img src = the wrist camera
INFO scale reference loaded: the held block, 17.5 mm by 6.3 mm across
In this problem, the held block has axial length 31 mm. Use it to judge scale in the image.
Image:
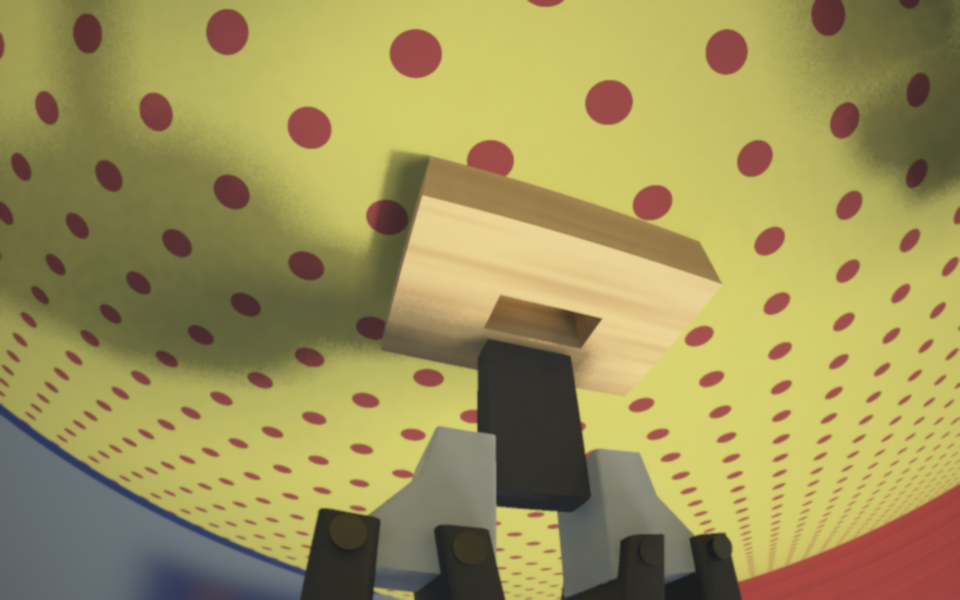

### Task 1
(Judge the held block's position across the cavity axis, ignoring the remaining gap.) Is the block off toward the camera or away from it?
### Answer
away

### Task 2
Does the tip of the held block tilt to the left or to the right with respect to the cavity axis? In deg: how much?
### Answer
0 degrees

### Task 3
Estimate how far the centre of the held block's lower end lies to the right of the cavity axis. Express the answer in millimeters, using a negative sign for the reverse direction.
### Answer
-4.3

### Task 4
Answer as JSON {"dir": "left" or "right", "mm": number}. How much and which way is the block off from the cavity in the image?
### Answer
{"dir": "left", "mm": 4.3}

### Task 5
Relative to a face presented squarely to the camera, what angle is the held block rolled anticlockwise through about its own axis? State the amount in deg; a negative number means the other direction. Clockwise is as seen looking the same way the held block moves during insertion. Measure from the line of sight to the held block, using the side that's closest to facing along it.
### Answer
-25

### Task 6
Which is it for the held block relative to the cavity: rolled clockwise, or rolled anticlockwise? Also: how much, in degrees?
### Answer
0 degrees
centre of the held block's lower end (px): (524, 354)
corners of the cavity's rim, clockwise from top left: (500, 293), (602, 318), (580, 348), (483, 328)
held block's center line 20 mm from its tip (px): (530, 443)
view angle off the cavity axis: 48 degrees
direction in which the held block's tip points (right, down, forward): [0.00, -0.70, 0.72]

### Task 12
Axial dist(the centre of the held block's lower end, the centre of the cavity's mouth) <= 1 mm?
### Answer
yes
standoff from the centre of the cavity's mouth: 0.1 mm
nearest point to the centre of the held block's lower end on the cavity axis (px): (543, 323)
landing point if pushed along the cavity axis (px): (524, 353)
